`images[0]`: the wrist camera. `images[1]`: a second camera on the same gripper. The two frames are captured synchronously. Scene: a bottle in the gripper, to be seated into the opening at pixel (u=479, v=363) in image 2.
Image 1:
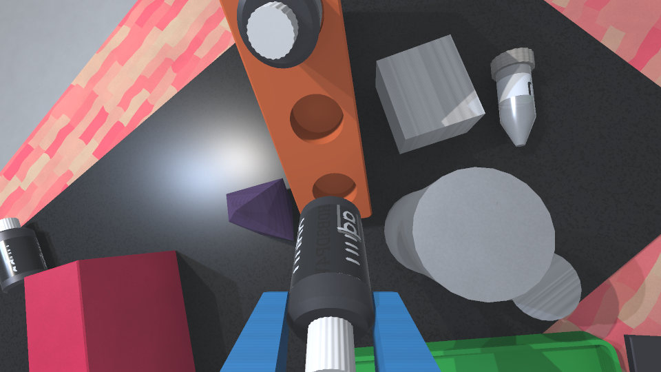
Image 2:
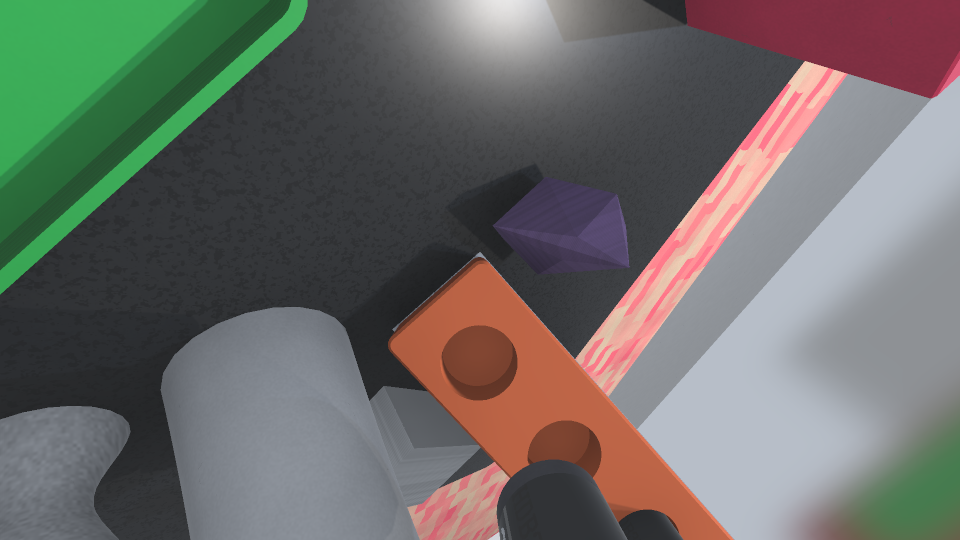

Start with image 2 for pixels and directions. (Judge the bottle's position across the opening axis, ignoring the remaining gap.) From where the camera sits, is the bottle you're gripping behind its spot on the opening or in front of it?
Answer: Behind
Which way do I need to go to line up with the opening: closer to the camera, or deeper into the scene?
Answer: Closer to the camera.
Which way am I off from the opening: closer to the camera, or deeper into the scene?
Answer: Deeper into the scene.
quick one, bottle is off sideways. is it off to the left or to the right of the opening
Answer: to the right
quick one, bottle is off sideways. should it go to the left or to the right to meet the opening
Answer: to the left
